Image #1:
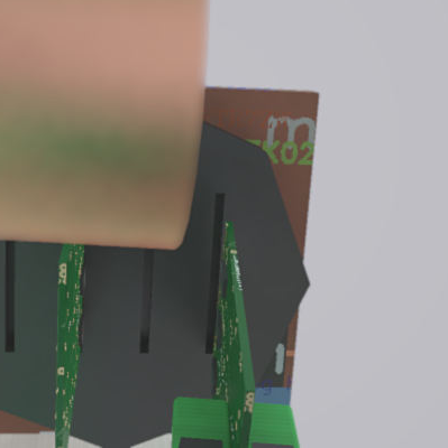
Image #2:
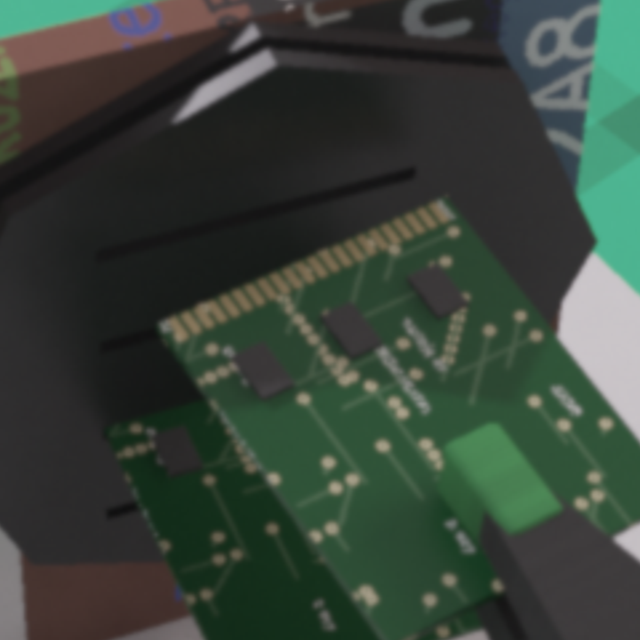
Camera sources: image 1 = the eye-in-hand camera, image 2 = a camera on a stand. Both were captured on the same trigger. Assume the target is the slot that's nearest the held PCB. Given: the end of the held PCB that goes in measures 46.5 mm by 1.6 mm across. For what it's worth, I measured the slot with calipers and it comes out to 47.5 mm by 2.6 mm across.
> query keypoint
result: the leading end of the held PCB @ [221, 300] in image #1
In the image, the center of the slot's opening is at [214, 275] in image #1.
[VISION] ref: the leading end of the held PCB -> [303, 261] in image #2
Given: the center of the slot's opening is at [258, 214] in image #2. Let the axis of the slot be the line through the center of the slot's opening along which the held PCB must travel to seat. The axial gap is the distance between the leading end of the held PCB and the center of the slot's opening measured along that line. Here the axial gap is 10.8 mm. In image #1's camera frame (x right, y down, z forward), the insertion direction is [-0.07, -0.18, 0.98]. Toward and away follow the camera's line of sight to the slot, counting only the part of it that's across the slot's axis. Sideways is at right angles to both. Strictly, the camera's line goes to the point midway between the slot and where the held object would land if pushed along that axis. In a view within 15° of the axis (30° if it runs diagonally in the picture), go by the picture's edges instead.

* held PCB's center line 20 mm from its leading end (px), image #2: [382, 364]
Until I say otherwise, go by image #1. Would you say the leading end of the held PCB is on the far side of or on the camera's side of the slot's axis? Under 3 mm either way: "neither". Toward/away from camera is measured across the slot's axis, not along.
neither
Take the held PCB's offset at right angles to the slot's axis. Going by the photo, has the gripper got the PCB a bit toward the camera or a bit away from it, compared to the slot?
A bit away from the camera, 2.3 mm.
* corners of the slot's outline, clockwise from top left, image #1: [215, 193], [225, 193], [213, 353], [205, 353]
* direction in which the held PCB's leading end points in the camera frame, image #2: [-0.56, -0.72, 0.41]
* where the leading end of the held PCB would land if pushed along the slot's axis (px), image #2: [275, 208]
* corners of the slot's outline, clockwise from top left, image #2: [96, 250], [415, 166], [415, 178], [96, 263]
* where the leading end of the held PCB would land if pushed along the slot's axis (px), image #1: [214, 283]
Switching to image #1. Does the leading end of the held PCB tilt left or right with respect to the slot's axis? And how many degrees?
10° right
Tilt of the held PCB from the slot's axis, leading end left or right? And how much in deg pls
10° right
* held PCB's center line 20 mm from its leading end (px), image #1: [225, 350]
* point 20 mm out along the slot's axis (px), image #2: [312, 313]
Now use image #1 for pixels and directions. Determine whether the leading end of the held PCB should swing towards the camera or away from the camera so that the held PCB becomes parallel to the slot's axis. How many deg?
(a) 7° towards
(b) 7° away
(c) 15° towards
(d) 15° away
b
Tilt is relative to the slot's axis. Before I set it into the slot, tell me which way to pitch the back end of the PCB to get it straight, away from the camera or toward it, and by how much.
Toward the camera by 7°
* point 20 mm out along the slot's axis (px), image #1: [227, 307]
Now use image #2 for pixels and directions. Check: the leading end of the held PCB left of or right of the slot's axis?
right
